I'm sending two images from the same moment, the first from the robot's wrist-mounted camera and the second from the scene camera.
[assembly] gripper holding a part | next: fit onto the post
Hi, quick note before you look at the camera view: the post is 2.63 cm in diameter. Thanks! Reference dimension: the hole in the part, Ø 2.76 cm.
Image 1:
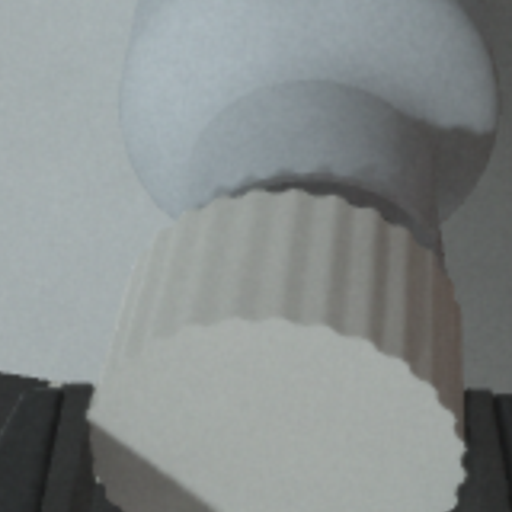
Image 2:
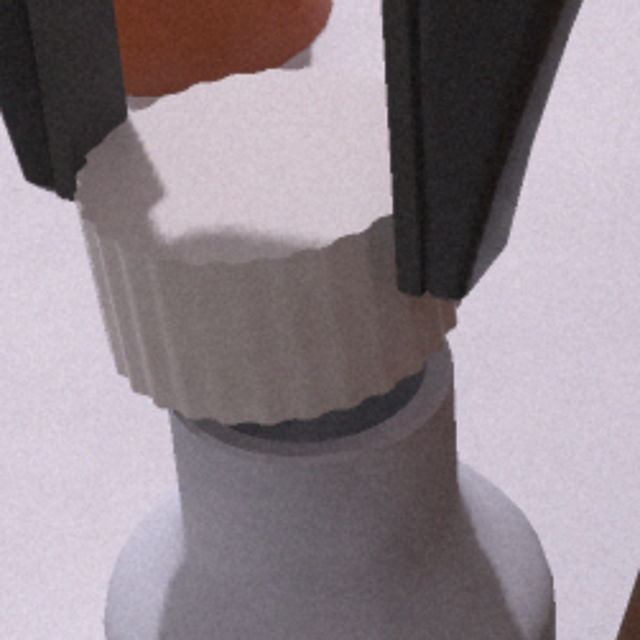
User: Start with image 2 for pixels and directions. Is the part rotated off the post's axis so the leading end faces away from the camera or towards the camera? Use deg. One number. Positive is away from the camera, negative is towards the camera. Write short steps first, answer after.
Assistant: If it were straight, the part would be seen about 53° from end-on
It's seen about 56° from end-on
Its rear end leans 56 - 53 = 3° away from the camera, so its leading end points towards the camera
So: -3

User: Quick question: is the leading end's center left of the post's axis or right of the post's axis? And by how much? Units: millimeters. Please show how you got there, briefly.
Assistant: Leading end at [284, 314], post at [308, 364]
Gap along the axis ≈ 5.4 mm
Pushed straight on, it lands at [289, 361]
Its miss has a component of 19.1 px left
Scale that way ≈ 10.99 px/mm
Offset = 19.1 / 10.99 = 1.7 mm
So: Left, 1.7 mm

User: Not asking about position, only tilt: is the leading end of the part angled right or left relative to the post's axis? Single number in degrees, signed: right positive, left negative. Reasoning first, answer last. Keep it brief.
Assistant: Leading end at [284, 314]
10 mm back along its center line: [268, 221]
If it were straight, that would be at [276, 223]
The difference has a component of 8.3 px left
At about 11.43 px/mm, that's 8.3 / 11.43 = 0.7 mm
Its rear end leans asin(0.7 / 10) = 4° that way, so its leading end points right
So: 4
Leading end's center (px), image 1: [291, 324]
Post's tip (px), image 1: [311, 284]
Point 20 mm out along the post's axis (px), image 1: [313, 441]
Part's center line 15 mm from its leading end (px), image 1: [275, 447]
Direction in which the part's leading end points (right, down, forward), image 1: [0.09, -0.55, 0.83]
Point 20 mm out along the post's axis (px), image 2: [293, 183]
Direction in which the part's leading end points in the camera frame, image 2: [0.14, 0.85, 0.51]
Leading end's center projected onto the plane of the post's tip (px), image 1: [291, 286]

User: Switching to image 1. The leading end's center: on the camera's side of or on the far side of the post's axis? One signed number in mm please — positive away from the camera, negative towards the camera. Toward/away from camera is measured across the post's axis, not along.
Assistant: 0.2
